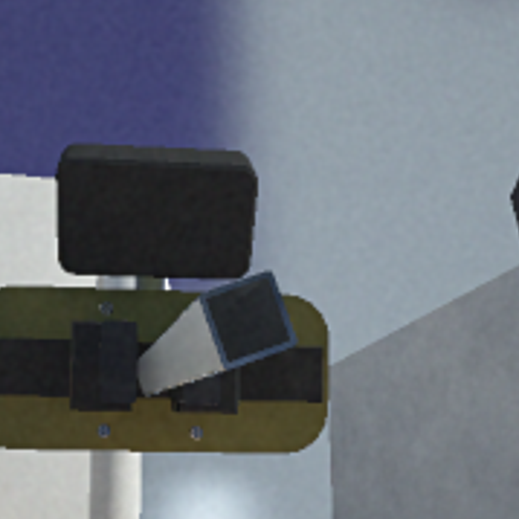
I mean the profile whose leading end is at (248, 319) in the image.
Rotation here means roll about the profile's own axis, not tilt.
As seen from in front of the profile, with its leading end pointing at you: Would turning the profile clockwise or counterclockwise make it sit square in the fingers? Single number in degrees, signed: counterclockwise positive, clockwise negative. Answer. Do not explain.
-21
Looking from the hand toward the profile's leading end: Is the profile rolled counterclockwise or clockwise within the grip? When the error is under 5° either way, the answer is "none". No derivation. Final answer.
clockwise
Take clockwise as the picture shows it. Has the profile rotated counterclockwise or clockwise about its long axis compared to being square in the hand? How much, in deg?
counterclockwise, 21°
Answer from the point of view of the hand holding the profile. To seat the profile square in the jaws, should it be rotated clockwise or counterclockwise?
counterclockwise
